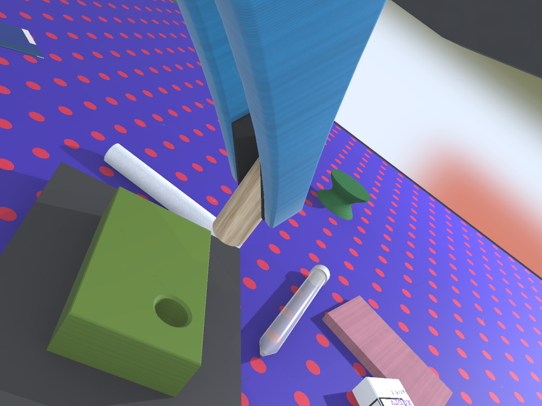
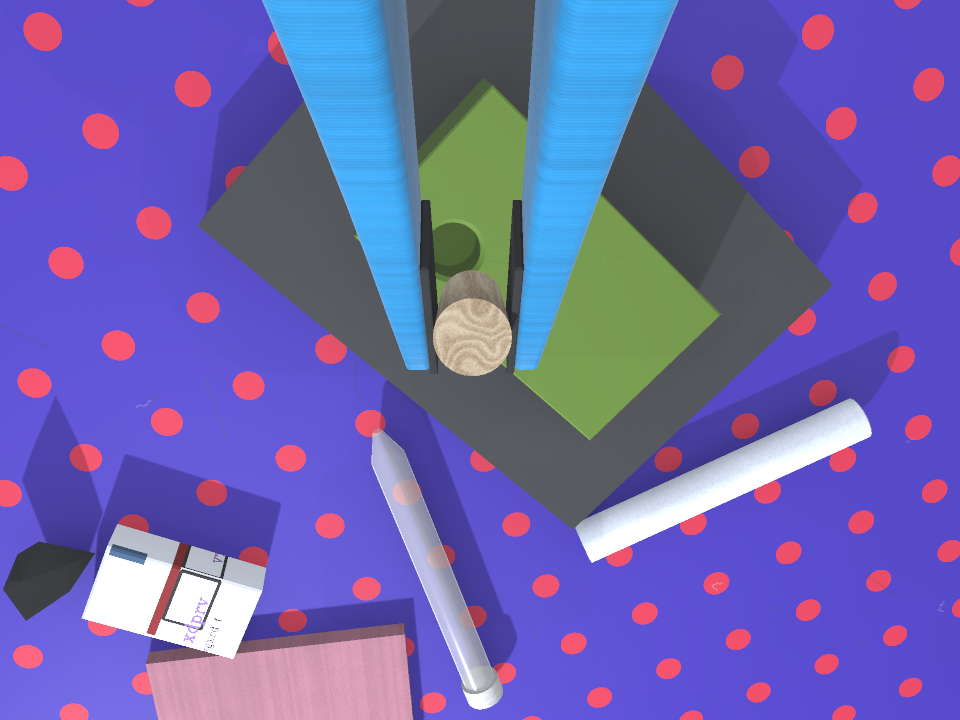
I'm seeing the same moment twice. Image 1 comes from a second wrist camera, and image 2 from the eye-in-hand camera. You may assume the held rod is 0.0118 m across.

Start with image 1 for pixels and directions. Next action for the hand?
Tilt the held rod's rear end 12 deg to the far side, pivoting on its tip. Then guide it straight in.
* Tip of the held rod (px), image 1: (229, 231)
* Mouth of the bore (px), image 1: (173, 310)
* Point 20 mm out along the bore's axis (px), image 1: (201, 271)
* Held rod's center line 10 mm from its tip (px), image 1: (243, 211)
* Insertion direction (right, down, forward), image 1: [-0.55, 0.73, 0.40]
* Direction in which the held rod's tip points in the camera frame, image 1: [-0.50, 0.65, 0.58]
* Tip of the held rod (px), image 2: (471, 301)
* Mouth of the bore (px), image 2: (453, 251)
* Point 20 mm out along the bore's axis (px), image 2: (461, 275)
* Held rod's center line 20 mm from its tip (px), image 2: (471, 317)
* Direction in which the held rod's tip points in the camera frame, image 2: [-0.01, -0.20, 0.98]
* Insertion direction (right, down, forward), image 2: [-0.12, -0.37, 0.92]
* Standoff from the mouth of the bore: 39 mm
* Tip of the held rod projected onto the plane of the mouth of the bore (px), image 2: (453, 249)
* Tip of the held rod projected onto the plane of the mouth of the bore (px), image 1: (172, 310)
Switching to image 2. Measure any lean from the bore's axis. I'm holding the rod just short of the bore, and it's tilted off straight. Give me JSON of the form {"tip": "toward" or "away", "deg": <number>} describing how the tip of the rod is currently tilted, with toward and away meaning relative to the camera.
{"tip": "away", "deg": 11}
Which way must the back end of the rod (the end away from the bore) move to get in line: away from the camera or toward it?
Away from the camera
